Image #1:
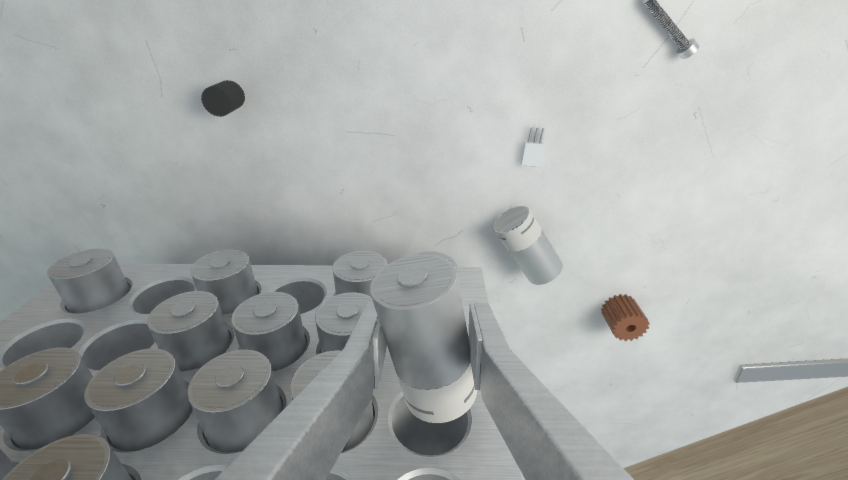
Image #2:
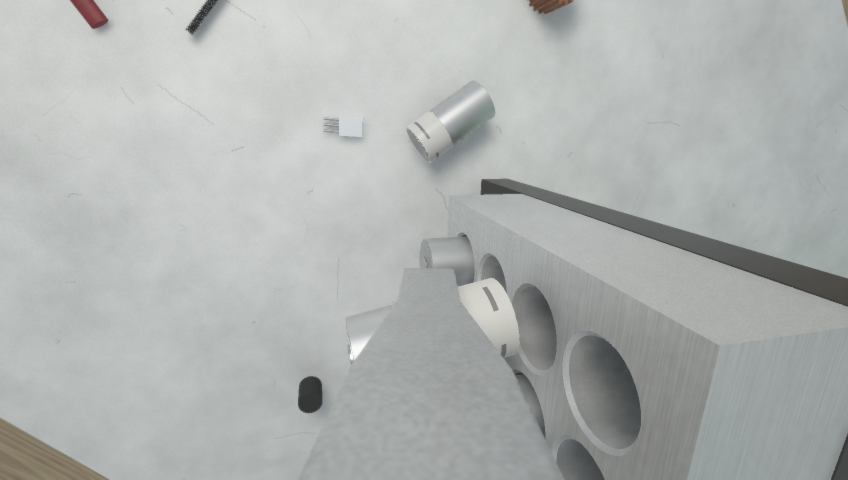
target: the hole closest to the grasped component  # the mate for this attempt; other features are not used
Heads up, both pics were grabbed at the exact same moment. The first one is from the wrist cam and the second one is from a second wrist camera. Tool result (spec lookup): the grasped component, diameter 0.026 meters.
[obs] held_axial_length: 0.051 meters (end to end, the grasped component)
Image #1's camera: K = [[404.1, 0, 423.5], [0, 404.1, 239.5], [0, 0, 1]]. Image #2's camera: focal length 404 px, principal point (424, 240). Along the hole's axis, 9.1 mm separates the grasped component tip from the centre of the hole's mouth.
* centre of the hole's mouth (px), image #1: (429, 416)
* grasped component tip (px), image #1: (440, 390)
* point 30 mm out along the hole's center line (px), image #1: (430, 356)
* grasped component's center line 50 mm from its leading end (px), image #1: (412, 278)
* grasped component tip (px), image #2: (502, 315)
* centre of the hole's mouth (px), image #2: (531, 328)
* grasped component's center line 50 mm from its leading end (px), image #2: (354, 358)
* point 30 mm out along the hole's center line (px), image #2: (445, 338)
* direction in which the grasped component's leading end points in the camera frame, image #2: [0.95, -0.23, 0.19]
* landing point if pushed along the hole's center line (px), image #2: (526, 312)
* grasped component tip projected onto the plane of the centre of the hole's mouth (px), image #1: (440, 407)

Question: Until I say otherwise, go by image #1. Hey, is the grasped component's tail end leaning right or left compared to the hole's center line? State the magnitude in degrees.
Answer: left, 11°

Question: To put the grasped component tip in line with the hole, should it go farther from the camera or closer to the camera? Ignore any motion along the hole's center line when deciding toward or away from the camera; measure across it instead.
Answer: closer

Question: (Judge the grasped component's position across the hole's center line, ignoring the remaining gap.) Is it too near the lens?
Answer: No

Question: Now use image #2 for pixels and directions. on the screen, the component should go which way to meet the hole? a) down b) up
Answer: a

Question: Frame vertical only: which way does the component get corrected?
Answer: Toward the bottom

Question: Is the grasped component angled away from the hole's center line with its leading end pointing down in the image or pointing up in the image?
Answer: up

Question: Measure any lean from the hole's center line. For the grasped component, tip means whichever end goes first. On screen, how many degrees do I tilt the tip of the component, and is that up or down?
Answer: 9°, down
